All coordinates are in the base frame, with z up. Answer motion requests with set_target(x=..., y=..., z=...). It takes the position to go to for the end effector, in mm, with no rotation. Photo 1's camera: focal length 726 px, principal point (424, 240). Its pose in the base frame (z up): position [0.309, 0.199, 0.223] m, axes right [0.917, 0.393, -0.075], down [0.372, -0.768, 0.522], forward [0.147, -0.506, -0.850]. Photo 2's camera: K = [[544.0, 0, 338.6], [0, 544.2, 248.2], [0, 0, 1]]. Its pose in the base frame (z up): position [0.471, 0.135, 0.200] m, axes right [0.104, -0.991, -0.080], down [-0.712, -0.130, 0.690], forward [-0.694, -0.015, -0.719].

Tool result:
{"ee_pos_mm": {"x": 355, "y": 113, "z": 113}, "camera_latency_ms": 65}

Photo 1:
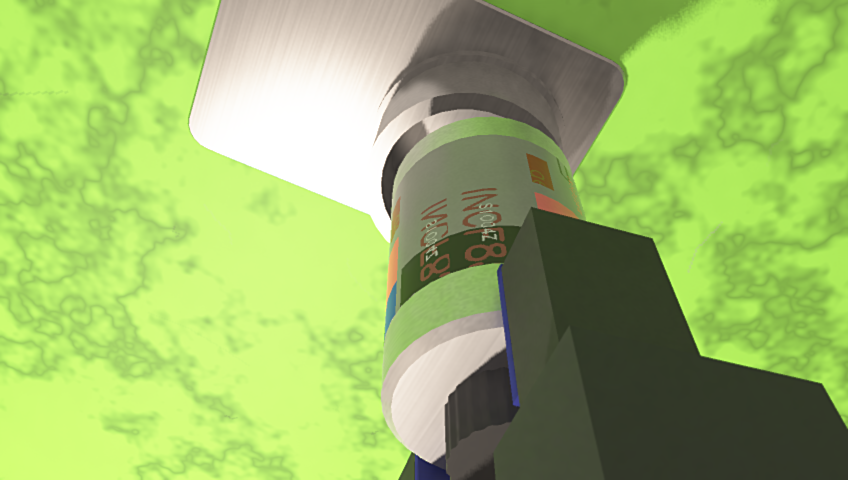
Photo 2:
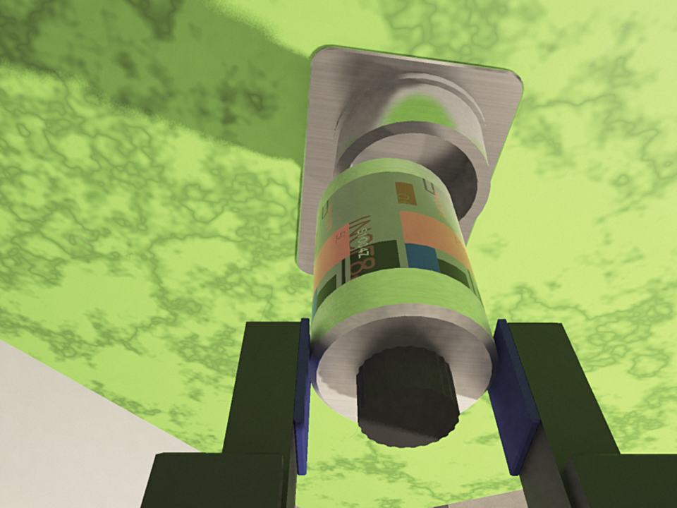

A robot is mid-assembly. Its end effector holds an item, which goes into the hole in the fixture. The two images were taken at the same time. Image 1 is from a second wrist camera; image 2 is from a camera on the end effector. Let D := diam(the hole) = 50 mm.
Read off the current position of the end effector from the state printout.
{"x": 355, "y": 113, "z": 113}

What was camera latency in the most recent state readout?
65 ms

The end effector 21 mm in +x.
set_target(x=376, y=113, z=113)
